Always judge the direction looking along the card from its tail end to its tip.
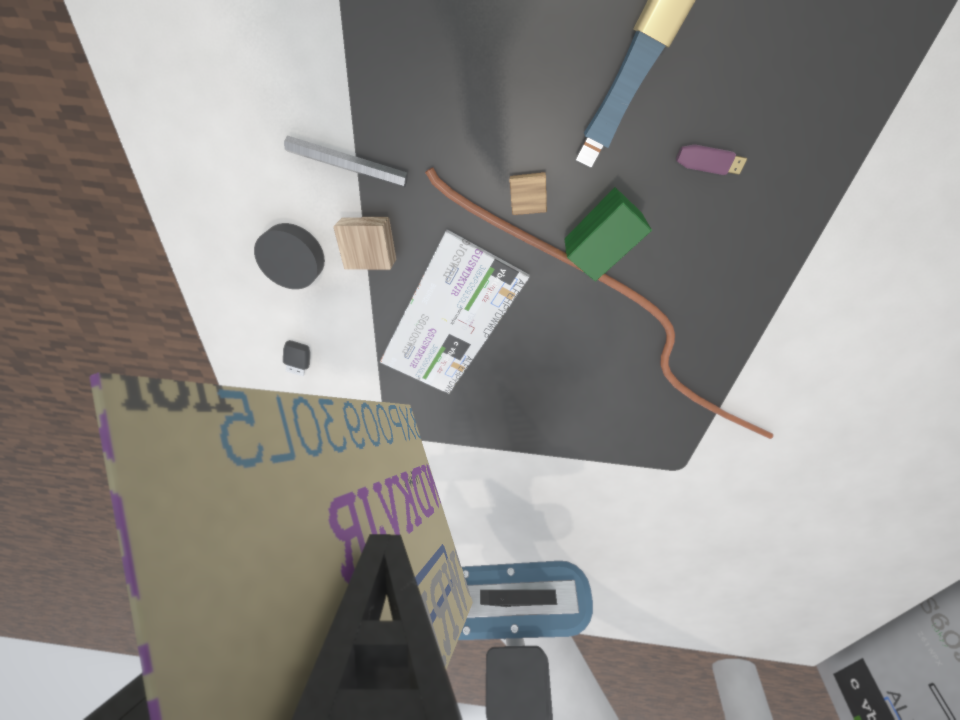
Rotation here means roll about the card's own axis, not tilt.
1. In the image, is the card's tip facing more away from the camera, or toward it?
away

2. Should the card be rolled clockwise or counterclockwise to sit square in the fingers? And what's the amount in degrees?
clockwise, 19°
